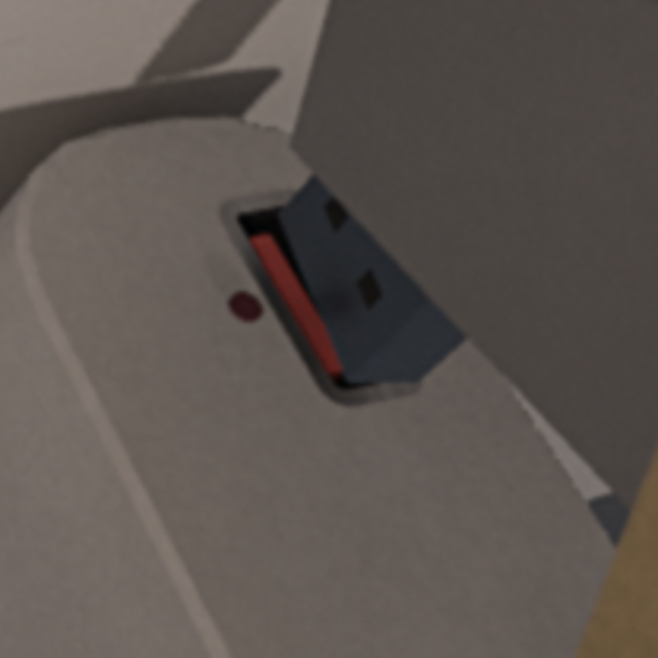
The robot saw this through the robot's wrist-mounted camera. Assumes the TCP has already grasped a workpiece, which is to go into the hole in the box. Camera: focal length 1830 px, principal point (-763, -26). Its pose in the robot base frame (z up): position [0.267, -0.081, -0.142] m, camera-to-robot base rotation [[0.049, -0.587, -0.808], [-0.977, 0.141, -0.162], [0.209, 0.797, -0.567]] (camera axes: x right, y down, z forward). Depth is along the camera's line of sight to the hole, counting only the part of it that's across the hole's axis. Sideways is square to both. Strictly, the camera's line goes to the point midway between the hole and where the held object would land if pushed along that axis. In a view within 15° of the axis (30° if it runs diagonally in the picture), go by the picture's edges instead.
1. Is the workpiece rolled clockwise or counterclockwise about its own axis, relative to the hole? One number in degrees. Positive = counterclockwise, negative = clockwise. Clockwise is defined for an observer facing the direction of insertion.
-12

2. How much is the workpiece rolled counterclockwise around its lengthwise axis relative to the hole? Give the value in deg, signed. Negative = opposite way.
-12
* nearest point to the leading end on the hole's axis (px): (338, 277)

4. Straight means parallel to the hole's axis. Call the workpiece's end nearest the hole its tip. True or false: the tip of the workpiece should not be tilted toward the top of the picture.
False

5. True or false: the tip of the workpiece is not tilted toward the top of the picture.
True

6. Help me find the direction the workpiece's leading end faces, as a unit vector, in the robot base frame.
[-1.00, -0.04, 0.06]

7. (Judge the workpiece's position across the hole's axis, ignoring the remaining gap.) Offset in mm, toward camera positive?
0.8 mm

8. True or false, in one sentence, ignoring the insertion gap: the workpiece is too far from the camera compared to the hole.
False, it is not too far from the camera.

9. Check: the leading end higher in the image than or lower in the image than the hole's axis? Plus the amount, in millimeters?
1.1 mm lower

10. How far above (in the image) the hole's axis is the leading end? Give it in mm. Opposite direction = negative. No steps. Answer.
-1.1

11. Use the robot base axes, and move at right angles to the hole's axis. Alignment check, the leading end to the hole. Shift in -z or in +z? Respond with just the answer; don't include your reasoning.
-z
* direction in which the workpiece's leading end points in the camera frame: [0.00, 0.62, 0.78]
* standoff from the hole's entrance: 2.4 mm

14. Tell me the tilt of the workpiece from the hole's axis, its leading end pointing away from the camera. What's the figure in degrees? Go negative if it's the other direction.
+1

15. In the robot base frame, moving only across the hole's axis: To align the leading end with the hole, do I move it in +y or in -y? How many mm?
0.3 mm -y

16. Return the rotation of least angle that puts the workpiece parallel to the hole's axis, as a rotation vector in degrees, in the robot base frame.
[0, -3, -2]
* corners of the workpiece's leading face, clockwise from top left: (275, 213), (345, 213), (420, 384), (345, 384)
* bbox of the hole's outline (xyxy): [231, 202, 409, 392]
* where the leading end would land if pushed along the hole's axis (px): (325, 312)
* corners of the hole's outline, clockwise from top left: (231, 214), (300, 202), (409, 378), (337, 392)
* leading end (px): (345, 296)
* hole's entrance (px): (318, 294)
